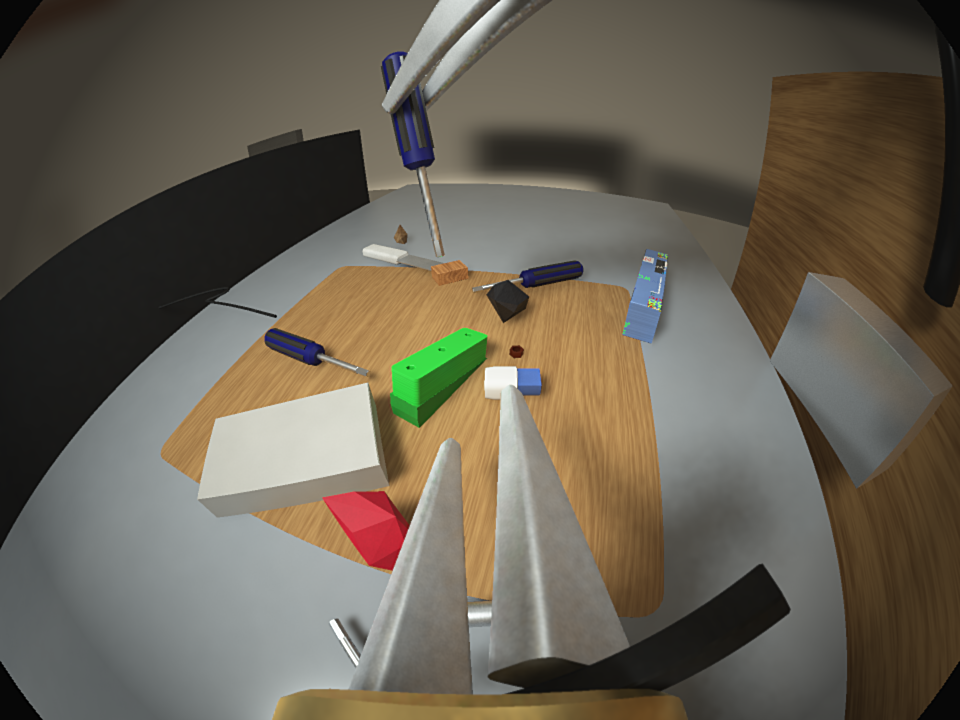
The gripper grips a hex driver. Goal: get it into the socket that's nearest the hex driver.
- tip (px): (440,256)
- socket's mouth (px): (442,349)
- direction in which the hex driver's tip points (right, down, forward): [0.19, 0.88, 0.44]
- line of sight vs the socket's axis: 62°
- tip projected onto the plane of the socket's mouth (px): (436,352)
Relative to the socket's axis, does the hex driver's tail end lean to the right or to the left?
left
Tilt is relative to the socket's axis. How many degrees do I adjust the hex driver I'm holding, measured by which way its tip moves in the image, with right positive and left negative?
-15°
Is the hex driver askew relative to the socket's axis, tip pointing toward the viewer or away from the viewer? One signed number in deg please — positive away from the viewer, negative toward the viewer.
-4
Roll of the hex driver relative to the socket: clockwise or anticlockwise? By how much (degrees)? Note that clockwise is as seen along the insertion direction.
Can't tell exactly from this view: somewhere between 36° clockwise and 15° anticlockwise. A closer look or another angle would help.
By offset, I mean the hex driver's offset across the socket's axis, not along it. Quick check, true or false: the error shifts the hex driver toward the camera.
True
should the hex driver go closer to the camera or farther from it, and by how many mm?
farther from the camera, 4.3 mm
